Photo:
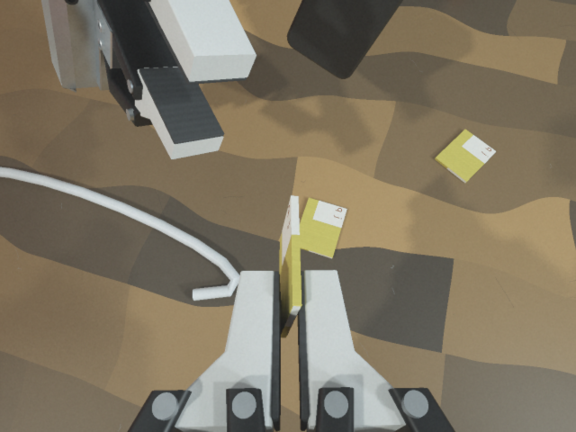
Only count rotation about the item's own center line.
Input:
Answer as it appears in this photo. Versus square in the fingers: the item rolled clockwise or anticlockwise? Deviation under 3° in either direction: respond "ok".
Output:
Clockwise
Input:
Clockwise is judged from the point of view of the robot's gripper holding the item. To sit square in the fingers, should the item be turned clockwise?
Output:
No
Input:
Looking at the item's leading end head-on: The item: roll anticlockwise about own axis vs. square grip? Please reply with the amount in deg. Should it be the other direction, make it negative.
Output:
9
